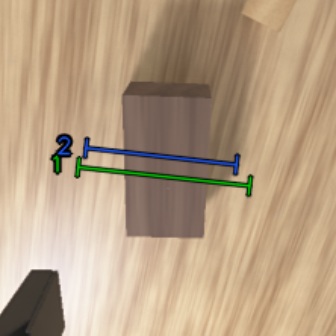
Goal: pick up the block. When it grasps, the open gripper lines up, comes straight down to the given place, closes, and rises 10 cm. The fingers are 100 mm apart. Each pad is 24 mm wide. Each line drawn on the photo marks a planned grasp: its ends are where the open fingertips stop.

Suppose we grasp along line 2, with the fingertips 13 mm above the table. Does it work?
Yes
